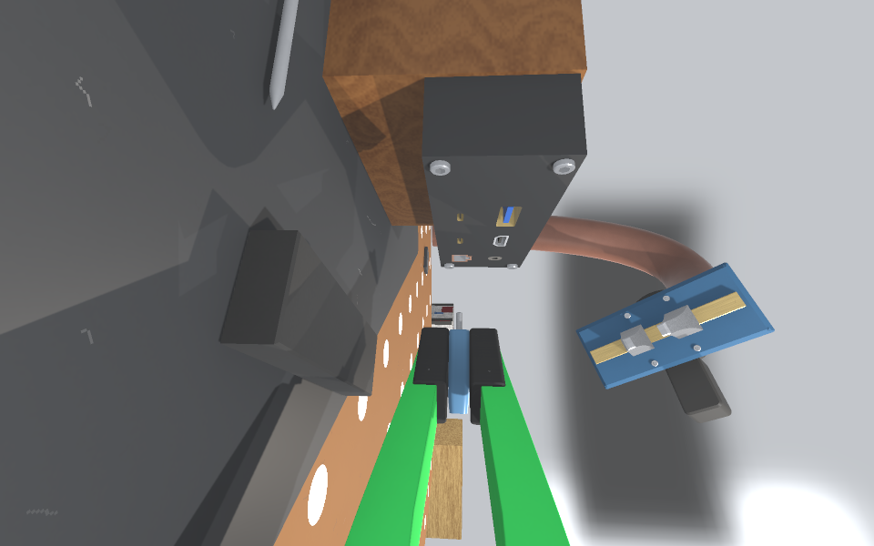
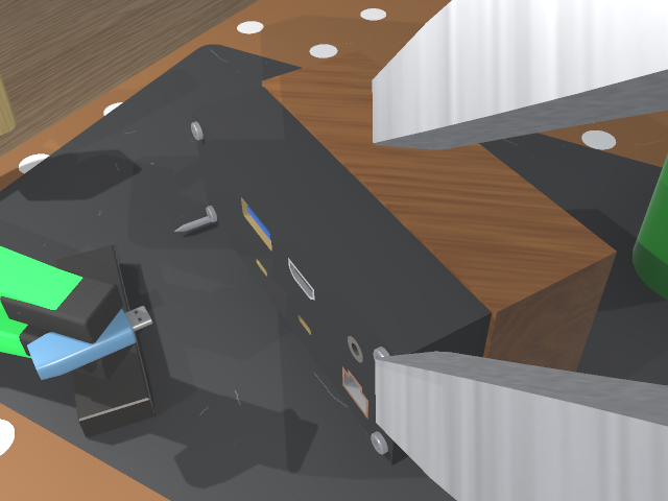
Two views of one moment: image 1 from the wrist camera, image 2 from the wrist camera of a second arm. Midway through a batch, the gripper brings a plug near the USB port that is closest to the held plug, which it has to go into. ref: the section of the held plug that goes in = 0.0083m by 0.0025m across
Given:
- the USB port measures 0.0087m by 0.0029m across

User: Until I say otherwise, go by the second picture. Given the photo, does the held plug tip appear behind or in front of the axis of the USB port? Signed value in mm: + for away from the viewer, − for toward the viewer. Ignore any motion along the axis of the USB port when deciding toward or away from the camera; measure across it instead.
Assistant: +0.1
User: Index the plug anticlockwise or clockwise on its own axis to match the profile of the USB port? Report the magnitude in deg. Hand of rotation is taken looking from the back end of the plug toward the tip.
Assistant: 0°
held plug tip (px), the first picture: [459, 313]
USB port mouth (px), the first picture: [460, 217]
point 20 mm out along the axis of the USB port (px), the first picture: [459, 261]
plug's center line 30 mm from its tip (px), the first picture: [458, 390]
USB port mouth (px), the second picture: [261, 267]
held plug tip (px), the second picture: [148, 314]
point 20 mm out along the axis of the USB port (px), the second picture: [209, 289]
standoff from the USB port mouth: 41.8 mm
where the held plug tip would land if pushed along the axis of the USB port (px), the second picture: [261, 267]
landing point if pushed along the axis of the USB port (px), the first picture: [460, 217]
